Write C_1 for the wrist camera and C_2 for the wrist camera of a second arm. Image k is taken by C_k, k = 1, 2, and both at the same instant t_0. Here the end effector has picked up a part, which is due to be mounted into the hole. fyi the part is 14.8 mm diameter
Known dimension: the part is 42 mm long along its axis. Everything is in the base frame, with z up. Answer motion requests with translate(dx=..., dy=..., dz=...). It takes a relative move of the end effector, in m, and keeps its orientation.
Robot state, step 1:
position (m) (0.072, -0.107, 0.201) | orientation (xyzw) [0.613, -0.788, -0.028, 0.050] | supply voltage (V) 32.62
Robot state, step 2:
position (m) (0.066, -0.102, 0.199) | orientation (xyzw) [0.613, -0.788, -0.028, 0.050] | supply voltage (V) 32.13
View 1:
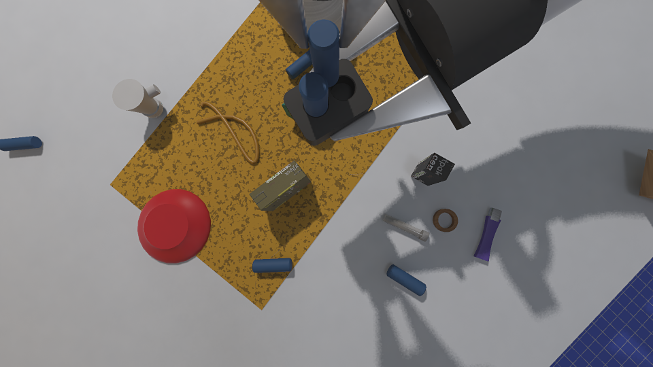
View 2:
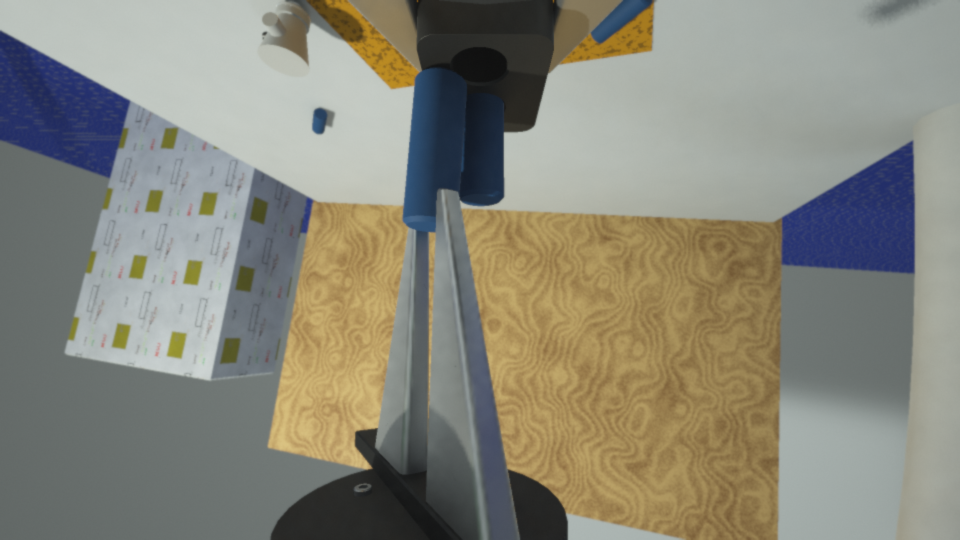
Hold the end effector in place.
translate(dx=0.000, dy=0.000, dz=0.000)
